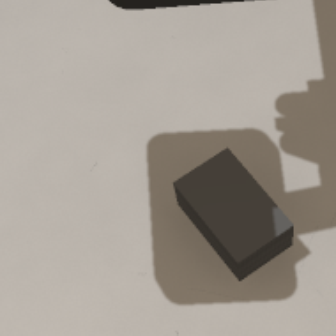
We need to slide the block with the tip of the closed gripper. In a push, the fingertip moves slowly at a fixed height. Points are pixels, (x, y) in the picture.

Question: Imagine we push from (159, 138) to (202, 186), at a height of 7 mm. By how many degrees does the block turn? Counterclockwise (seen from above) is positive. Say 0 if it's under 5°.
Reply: 0
